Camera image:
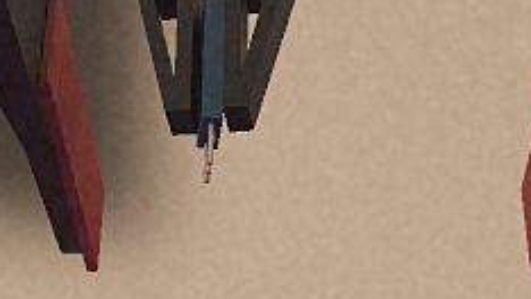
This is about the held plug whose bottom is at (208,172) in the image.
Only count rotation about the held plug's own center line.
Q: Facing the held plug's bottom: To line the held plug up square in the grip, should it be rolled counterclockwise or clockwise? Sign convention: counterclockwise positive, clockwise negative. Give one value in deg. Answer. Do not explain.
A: 16
